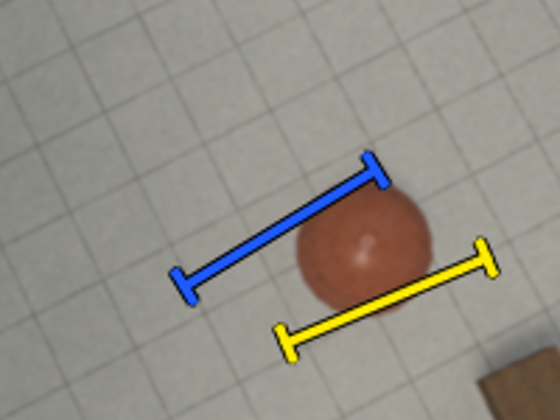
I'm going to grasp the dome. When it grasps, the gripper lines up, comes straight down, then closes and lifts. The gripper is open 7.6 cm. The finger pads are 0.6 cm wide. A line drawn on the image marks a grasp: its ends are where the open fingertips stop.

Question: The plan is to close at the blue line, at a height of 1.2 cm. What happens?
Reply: A finger catches its edge, and pushes it aside.
